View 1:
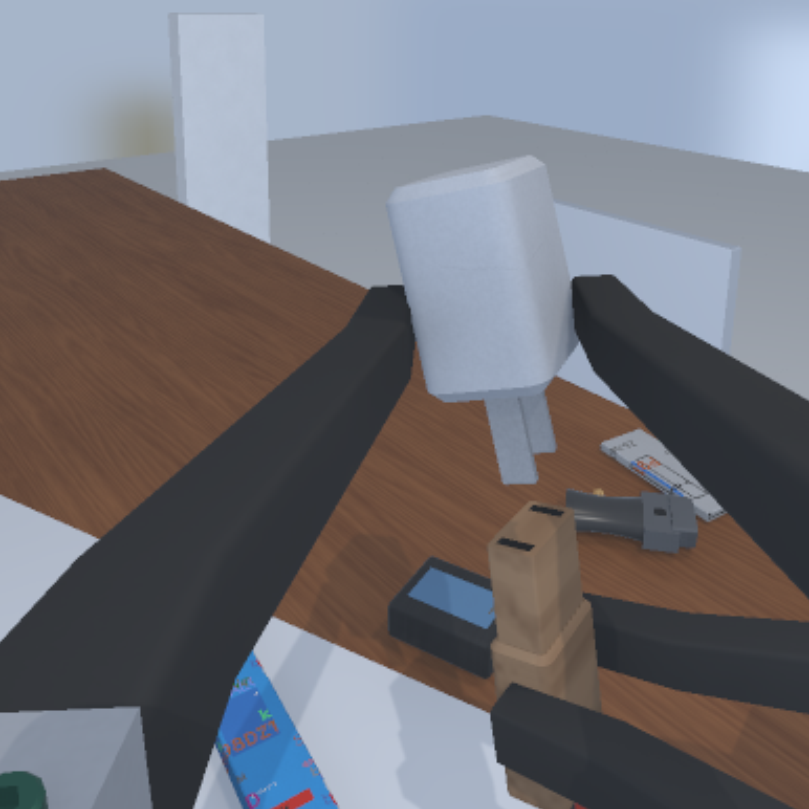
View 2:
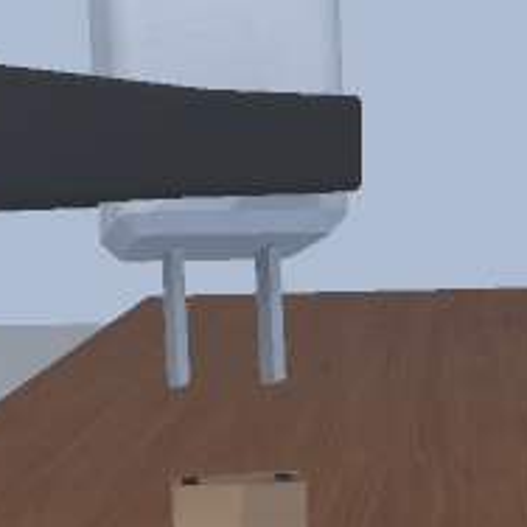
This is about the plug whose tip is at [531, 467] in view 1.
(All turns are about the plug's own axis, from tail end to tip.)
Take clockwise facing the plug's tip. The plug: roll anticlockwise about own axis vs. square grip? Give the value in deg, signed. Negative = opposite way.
+22
